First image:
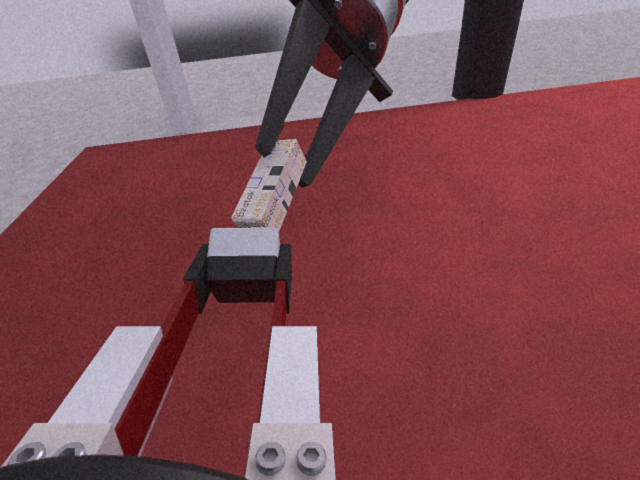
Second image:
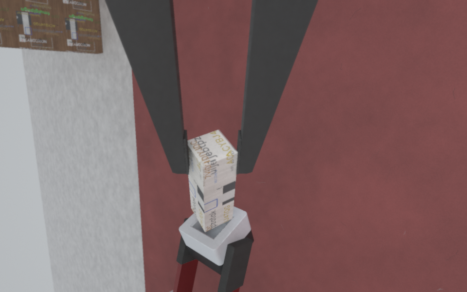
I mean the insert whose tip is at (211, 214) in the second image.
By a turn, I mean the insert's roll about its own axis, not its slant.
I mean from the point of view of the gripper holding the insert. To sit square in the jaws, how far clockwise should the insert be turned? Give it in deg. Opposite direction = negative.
28
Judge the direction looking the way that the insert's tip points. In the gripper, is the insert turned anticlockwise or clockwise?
Anticlockwise
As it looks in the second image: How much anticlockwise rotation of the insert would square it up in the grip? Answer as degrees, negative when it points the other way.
-28
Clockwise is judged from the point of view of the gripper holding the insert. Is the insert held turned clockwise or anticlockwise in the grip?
Anticlockwise
